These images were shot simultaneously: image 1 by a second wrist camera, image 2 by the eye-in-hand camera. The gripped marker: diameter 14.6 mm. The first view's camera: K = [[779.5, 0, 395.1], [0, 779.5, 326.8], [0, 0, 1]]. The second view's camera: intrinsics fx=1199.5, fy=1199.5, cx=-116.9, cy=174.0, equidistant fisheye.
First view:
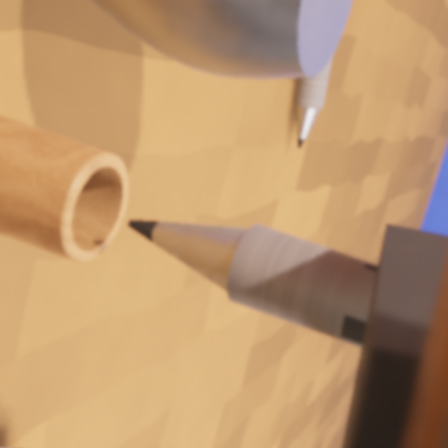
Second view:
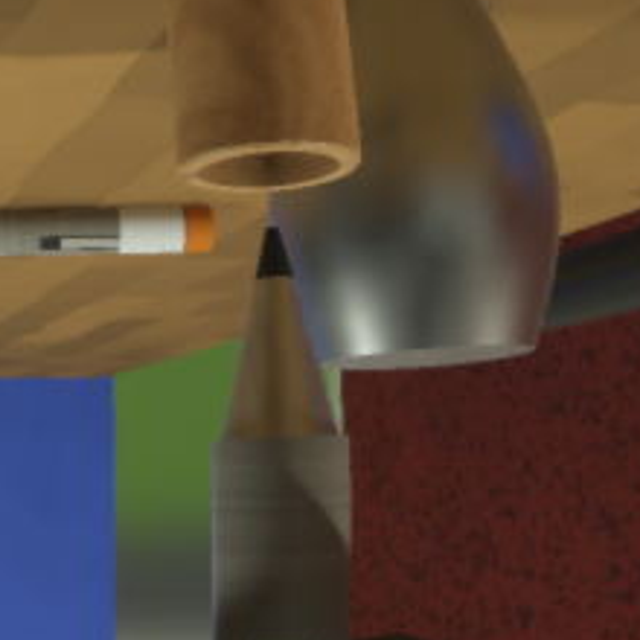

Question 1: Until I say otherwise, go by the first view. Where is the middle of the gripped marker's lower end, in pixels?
x=129, y=222
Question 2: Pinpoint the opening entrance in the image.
x=98, y=209
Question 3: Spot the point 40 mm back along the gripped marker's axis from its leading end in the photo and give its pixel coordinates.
x=338, y=295
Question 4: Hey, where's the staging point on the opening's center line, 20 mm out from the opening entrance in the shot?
x=199, y=244
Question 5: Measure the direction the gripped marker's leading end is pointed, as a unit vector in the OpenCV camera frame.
[-0.94, -0.33, 0.10]
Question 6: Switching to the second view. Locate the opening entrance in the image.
x=269, y=170
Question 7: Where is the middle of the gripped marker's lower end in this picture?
x=271, y=228
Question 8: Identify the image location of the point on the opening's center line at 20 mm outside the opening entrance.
x=279, y=353
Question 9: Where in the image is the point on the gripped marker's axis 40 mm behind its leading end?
x=281, y=603
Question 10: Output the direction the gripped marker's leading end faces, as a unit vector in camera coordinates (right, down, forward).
[0.01, -0.97, 0.24]
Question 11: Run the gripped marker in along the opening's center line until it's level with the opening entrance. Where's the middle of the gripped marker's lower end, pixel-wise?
x=268, y=169
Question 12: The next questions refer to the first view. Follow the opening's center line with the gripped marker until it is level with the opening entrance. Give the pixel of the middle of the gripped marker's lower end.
x=96, y=211
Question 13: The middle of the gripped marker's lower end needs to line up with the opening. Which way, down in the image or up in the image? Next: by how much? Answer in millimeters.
up, 0.5 mm
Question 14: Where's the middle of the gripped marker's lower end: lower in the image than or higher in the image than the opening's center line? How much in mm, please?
lower, 0.5 mm
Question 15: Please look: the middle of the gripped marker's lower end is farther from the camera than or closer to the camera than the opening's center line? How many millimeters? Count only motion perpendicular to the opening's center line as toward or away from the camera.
closer, 0.3 mm
